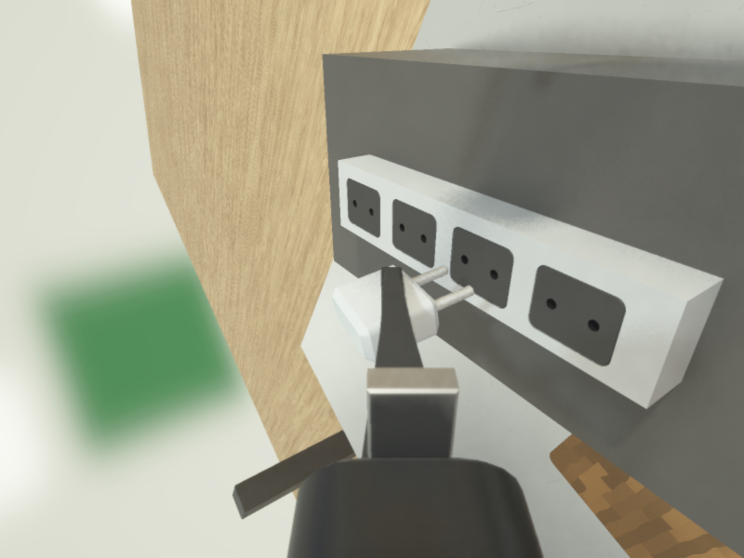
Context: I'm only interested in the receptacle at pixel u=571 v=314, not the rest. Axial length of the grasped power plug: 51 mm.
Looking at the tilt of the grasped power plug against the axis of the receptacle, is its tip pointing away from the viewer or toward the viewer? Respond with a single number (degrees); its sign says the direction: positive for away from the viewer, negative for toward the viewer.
-14.4
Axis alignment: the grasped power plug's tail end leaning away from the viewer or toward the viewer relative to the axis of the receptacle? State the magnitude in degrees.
Away, 14.4 degrees
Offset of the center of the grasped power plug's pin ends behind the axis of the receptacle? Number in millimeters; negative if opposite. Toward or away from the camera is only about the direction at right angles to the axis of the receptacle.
+21.1
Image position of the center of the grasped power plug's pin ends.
(458, 279)
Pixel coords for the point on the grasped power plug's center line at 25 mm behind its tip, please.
(406, 301)
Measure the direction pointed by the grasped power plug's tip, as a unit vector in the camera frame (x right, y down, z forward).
[0.90, -0.36, 0.26]
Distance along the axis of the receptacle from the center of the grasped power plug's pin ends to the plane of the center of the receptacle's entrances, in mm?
26.7 mm
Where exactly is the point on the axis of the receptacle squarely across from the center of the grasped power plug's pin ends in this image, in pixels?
(527, 337)
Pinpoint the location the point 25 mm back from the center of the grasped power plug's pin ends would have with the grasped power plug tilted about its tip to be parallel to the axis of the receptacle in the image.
(411, 297)
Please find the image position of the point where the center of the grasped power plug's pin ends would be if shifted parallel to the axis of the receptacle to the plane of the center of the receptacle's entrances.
(502, 262)
